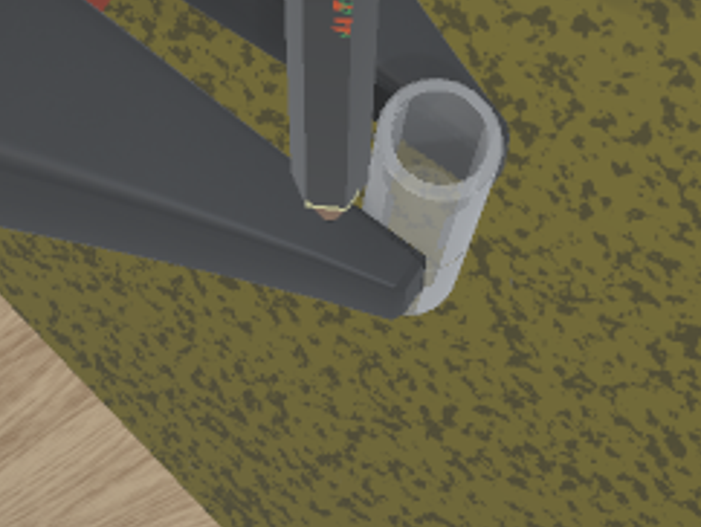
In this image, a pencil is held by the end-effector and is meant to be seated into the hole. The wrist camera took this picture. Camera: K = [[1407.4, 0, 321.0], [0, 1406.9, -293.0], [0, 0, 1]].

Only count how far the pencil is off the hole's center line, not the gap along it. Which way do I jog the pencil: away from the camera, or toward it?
away

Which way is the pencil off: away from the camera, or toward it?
toward

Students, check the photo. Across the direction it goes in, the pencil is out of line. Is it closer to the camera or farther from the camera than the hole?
Closer

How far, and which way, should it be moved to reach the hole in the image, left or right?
9.9 mm right

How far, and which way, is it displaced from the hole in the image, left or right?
9.9 mm left

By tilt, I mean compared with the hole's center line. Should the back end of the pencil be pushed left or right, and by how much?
Right, 3°

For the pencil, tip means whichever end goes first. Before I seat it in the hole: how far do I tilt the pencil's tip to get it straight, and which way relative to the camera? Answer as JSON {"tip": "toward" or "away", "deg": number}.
{"tip": "away", "deg": 4}

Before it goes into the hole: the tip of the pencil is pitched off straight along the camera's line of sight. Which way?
Toward the lens
